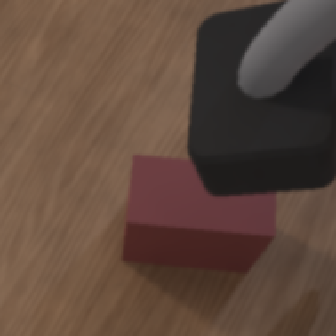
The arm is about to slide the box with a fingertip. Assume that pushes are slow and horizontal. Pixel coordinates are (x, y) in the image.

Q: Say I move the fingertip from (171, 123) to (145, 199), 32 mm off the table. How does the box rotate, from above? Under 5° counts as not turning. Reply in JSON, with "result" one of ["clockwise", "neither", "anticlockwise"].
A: {"result": "anticlockwise"}

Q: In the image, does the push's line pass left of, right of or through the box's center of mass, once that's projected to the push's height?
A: Left of it
